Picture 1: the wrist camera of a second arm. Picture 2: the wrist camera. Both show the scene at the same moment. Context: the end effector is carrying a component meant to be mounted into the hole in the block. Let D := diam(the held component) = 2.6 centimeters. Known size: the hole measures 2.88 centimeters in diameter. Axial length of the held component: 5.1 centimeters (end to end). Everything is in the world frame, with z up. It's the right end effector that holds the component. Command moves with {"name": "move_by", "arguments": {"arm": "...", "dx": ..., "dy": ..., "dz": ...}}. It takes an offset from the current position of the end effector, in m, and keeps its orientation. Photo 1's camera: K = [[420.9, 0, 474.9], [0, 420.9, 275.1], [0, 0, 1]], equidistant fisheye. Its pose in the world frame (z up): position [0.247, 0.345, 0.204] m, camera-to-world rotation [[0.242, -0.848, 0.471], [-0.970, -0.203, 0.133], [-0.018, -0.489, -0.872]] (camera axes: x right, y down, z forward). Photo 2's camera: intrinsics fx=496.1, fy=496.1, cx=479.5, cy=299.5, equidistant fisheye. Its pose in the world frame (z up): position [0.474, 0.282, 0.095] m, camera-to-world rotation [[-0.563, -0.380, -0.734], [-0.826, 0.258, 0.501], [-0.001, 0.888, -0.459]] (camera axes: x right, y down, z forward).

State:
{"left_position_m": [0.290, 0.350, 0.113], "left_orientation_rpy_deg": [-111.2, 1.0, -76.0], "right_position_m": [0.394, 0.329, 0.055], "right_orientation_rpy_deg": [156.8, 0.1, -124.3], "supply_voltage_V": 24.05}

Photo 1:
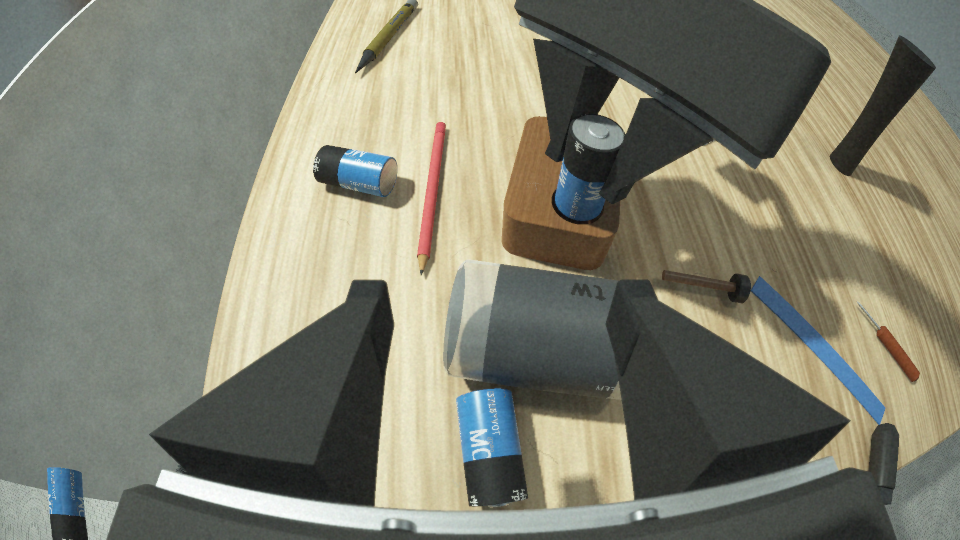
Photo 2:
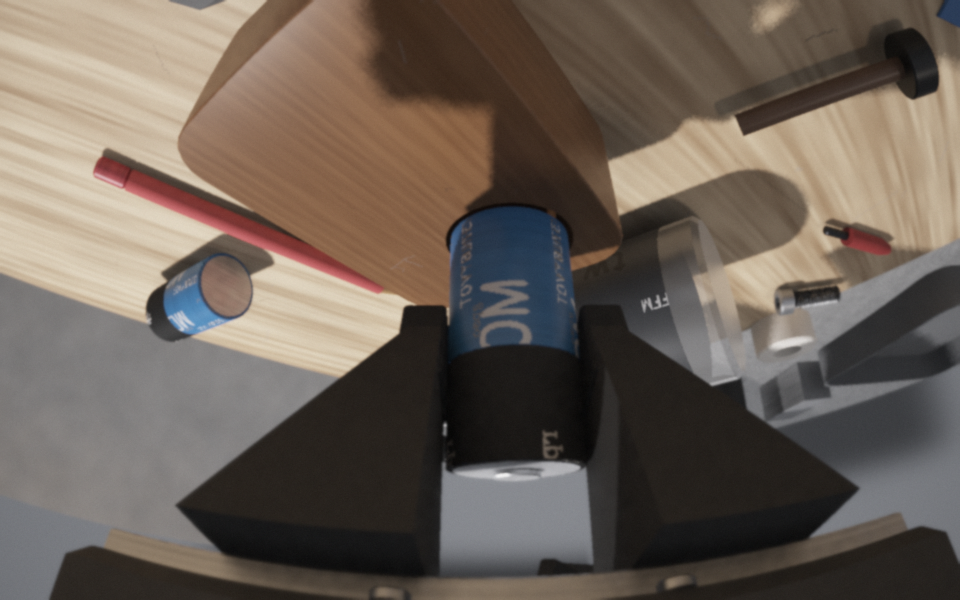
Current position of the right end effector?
[0.394, 0.329, 0.055]
